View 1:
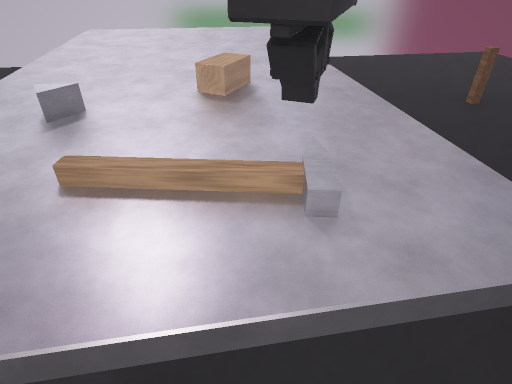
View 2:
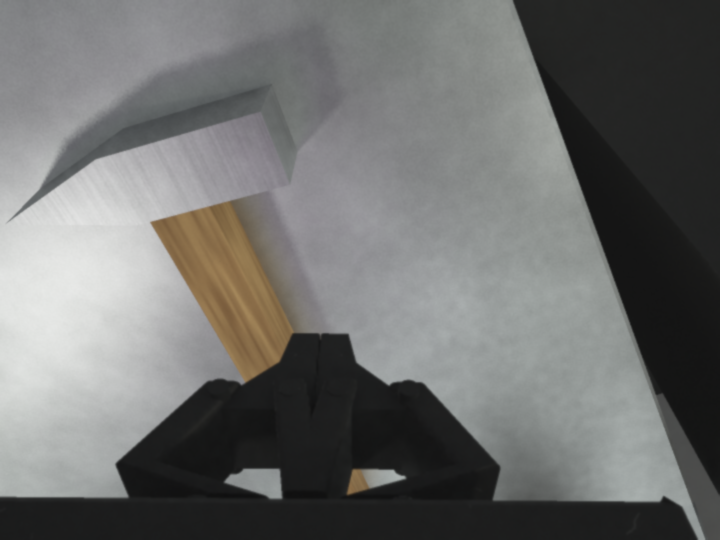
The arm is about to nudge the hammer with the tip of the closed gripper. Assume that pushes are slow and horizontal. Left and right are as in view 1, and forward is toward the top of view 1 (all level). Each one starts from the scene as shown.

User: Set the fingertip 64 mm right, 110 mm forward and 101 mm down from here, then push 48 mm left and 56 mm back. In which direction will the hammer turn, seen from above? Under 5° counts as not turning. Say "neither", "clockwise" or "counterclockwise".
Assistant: neither

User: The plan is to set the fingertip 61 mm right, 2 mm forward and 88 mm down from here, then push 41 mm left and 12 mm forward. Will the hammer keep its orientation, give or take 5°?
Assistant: No

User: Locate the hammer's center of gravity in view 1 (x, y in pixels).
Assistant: (299, 176)

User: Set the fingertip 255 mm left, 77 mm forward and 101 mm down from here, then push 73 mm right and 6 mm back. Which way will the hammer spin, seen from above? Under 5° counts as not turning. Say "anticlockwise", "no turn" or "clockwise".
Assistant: no turn

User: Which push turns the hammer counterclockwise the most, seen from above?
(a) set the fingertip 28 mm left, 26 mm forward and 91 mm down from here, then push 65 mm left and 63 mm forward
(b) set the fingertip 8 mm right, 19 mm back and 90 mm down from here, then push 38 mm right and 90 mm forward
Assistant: (b)
